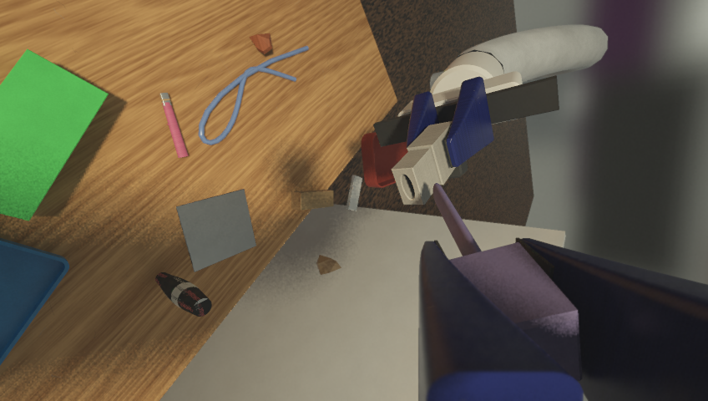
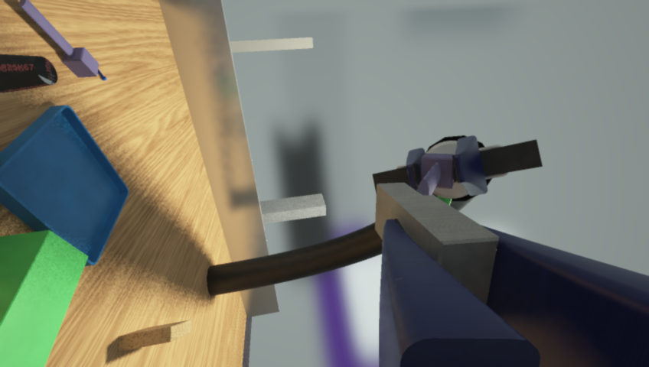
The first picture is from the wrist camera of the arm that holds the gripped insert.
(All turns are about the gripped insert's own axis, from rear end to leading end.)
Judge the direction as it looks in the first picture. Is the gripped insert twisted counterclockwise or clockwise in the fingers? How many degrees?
counterclockwise, 16°
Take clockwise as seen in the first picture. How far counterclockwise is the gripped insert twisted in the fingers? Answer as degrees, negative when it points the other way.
16
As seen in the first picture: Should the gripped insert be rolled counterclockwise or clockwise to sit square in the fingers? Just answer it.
clockwise
